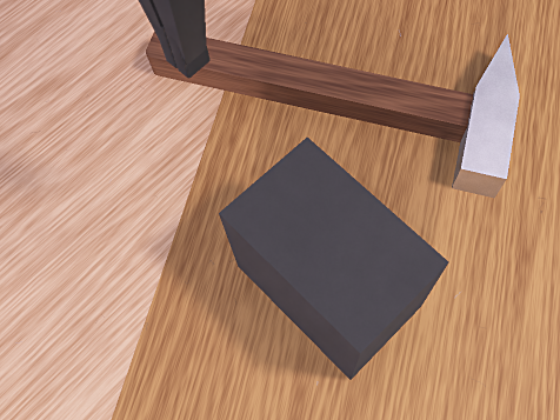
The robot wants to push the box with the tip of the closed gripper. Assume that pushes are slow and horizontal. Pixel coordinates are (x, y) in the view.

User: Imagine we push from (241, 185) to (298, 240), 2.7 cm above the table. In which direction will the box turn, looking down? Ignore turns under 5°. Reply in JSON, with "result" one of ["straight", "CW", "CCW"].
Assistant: {"result": "straight"}
